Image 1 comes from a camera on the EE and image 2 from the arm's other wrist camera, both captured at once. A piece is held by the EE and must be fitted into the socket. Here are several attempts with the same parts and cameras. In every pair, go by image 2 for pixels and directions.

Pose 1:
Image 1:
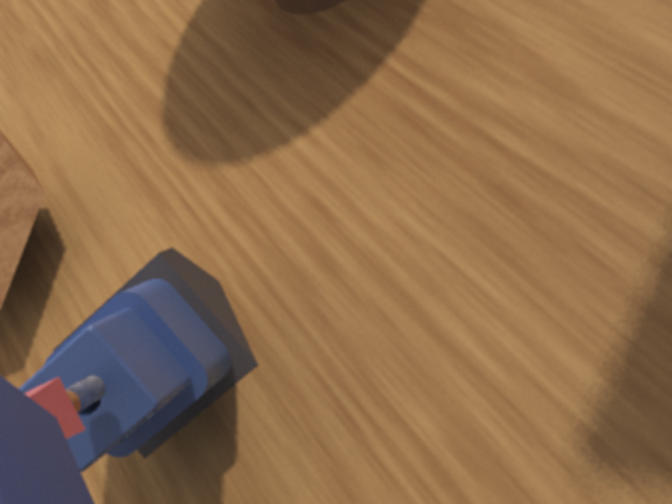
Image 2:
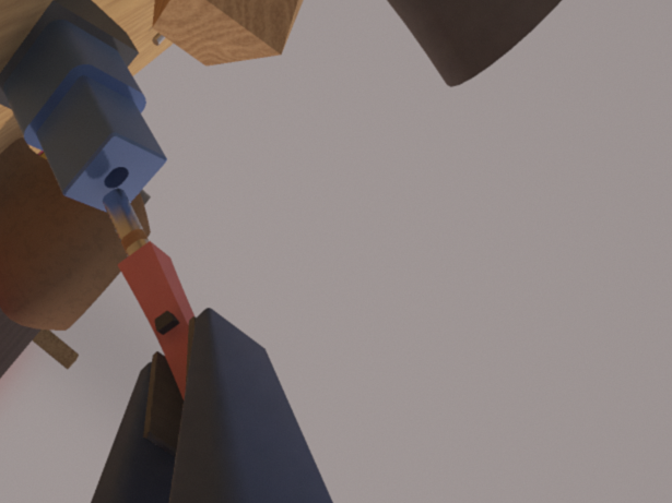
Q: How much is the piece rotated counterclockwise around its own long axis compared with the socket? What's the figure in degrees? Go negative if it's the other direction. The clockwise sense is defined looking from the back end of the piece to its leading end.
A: -14.6

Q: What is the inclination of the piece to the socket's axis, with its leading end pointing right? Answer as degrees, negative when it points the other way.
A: 0.8

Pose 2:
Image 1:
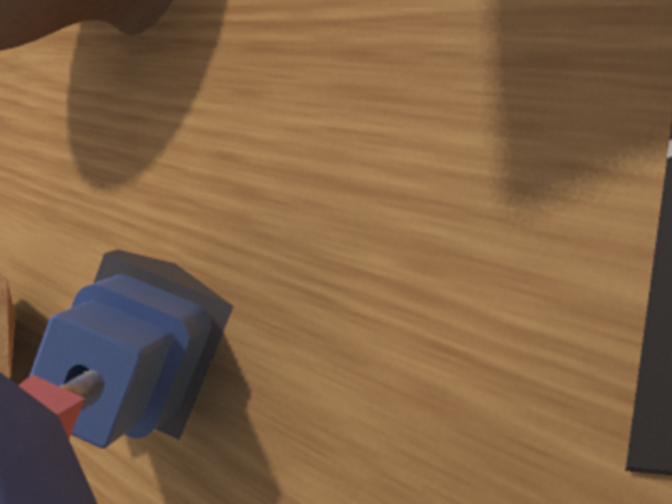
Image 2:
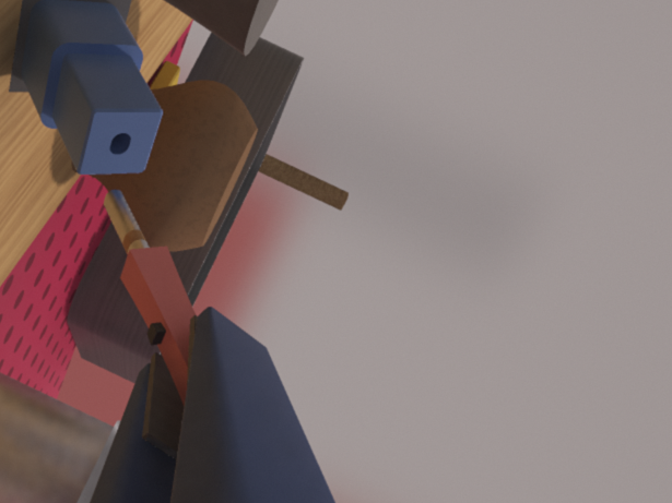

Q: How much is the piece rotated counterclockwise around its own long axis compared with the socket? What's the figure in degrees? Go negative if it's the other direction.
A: 0.0

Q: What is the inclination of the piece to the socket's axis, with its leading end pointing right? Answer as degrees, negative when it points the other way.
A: -0.2
